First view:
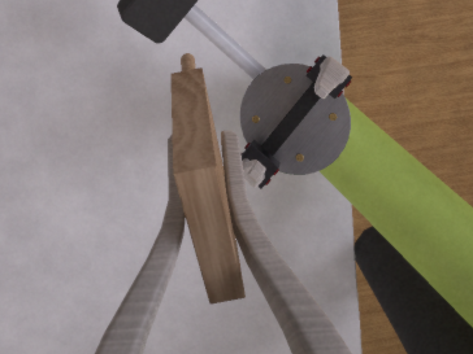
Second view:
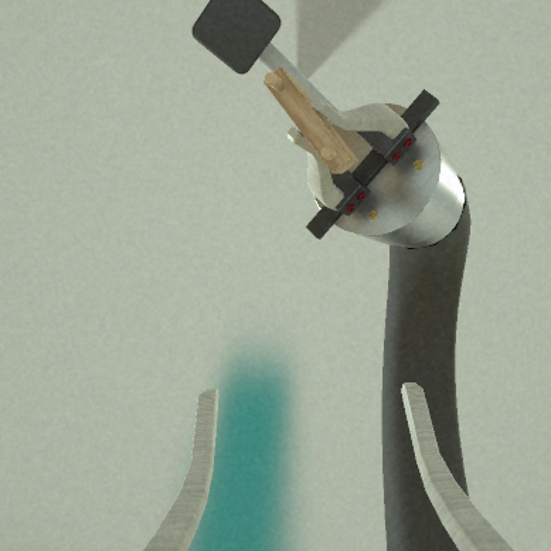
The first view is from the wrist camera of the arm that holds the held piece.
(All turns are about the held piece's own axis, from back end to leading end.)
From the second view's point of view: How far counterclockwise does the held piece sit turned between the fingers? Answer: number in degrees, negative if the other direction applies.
-11
